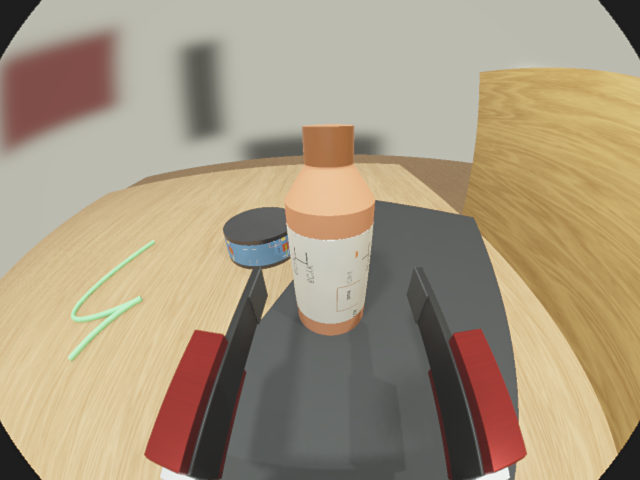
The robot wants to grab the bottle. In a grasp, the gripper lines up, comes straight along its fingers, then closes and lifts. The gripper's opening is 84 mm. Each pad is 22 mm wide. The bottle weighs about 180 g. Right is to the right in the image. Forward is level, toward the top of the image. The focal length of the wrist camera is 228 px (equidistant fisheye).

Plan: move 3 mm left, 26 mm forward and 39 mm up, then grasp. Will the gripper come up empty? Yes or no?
No

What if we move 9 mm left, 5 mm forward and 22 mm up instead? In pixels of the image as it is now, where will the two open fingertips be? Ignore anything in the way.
(244, 246) and (399, 246)

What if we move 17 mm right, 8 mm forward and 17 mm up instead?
(291, 249) and (436, 248)
